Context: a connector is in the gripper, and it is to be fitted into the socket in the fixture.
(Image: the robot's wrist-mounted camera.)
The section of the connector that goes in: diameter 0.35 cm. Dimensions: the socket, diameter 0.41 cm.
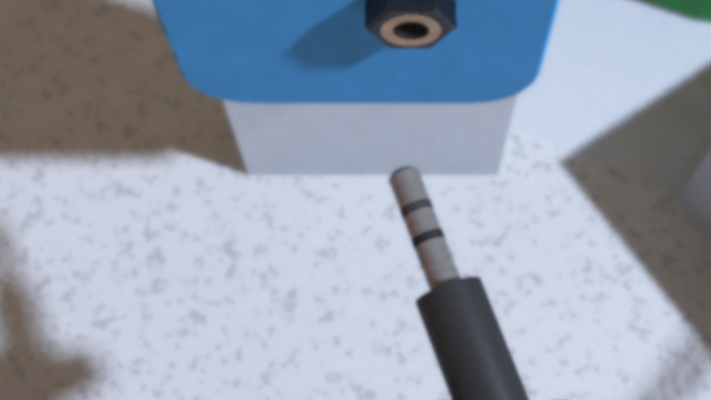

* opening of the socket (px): (410, 30)
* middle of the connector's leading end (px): (401, 171)
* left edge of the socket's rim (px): (392, 30)
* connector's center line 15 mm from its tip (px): (451, 299)
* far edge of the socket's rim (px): (410, 39)
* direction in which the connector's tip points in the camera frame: [-0.34, -0.88, 0.34]
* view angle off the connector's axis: 71 deg

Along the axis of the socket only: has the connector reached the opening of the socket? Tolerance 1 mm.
no
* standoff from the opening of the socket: 15.6 mm
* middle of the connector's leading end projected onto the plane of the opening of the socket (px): (401, 43)
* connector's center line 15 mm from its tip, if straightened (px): (402, 307)

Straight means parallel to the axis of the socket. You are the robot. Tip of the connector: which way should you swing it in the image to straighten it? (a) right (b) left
a

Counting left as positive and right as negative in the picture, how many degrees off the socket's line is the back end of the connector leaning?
-20°

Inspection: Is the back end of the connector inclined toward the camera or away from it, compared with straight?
The back end is inclined 2° away from the camera.

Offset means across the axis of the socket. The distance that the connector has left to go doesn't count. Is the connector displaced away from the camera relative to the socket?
Yes

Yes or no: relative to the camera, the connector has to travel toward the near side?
Yes

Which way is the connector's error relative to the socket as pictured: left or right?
Left

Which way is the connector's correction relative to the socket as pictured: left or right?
Right
